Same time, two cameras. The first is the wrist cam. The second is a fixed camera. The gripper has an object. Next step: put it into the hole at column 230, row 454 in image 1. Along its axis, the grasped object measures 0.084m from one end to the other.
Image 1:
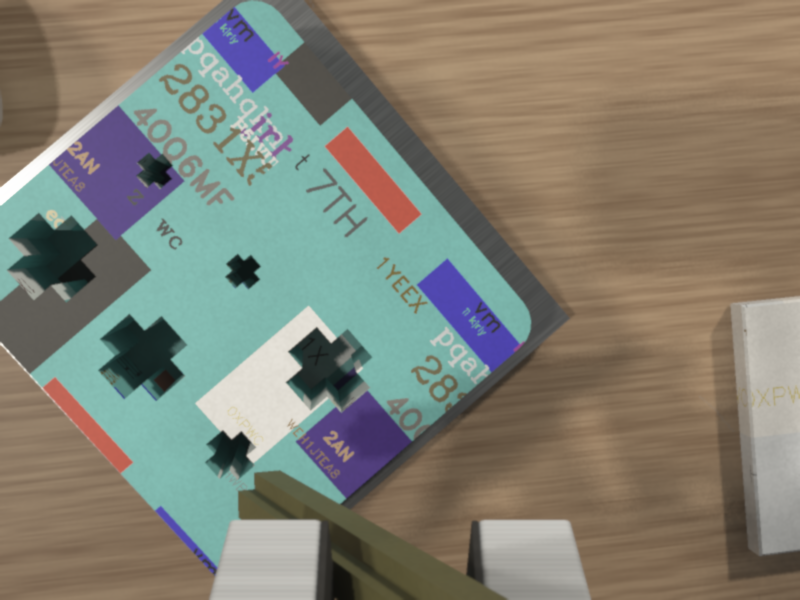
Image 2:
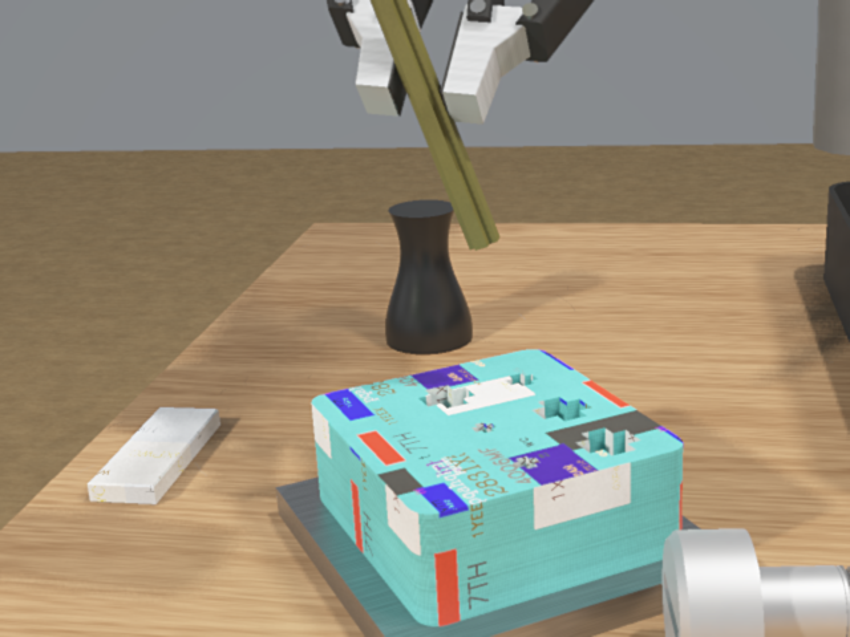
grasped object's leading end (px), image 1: [267, 501]
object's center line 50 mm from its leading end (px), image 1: [400, 592]
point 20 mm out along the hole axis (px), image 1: [221, 479]
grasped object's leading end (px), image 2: [485, 243]
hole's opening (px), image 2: [521, 379]
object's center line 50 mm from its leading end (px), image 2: [422, 86]
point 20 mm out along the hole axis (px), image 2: [519, 319]
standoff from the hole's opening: 44.4 mm
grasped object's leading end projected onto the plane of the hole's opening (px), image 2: [490, 381]
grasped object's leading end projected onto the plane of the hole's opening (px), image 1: [277, 441]
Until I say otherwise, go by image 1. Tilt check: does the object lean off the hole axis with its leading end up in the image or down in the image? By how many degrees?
down, 3.0°
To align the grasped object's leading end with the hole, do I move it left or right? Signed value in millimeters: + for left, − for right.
9.2
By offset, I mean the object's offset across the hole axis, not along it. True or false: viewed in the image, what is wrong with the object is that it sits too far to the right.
True
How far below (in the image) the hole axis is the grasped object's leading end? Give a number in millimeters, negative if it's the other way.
-2.6
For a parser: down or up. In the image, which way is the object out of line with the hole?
up
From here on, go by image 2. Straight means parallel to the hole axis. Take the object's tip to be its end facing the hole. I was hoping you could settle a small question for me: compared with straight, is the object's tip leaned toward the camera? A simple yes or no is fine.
Yes
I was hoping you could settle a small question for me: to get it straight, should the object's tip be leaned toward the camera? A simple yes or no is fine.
No
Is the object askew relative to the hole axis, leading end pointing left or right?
right
